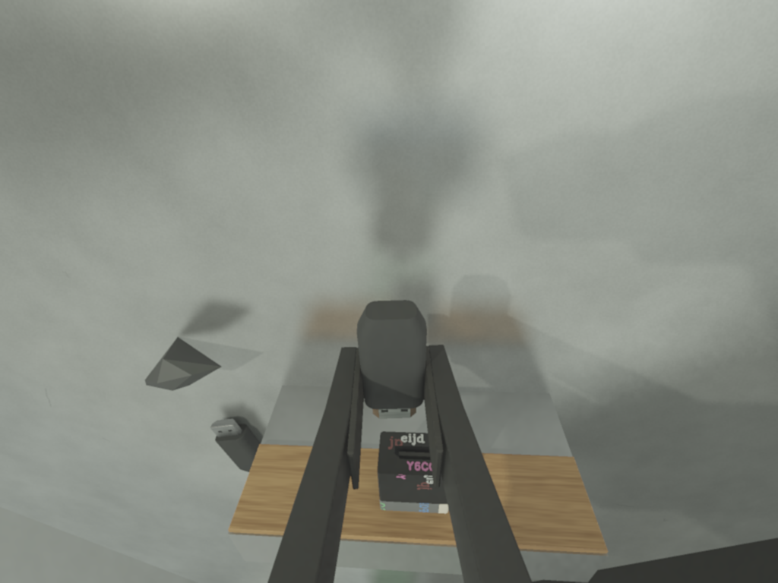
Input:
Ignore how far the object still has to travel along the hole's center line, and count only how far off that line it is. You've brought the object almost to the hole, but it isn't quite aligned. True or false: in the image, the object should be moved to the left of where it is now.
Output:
False
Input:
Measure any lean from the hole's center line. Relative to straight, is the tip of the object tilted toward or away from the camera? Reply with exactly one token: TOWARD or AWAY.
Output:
AWAY
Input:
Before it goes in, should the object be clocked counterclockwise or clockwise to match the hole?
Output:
clockwise
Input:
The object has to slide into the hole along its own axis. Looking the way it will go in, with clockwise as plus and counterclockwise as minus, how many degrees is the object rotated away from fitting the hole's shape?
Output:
-4°
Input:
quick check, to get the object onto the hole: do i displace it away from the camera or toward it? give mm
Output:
toward the camera, 3.3 mm
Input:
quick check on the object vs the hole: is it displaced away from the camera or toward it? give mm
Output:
away from the camera, 3.3 mm
